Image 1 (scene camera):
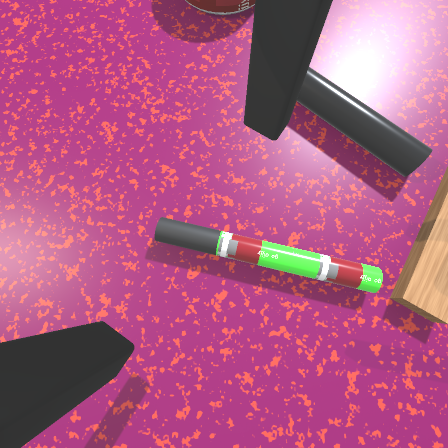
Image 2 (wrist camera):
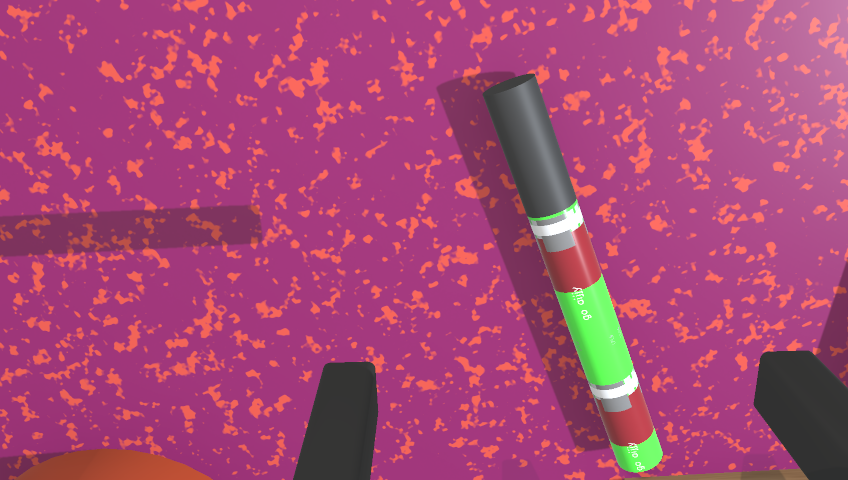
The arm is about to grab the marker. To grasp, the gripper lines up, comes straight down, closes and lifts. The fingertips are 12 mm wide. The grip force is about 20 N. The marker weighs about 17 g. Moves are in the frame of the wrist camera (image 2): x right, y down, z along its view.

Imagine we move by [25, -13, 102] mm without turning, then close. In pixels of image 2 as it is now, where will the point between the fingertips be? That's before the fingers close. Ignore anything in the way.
[580, 282]

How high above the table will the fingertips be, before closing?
5 mm

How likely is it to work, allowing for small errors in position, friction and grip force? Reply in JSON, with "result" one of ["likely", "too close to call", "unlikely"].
{"result": "likely"}
